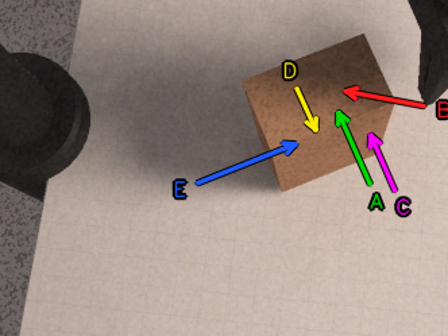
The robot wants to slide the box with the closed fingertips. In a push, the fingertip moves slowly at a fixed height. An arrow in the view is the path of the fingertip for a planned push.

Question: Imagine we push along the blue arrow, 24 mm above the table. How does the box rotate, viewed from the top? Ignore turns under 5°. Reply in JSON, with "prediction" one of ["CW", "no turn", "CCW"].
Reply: {"prediction": "no turn"}
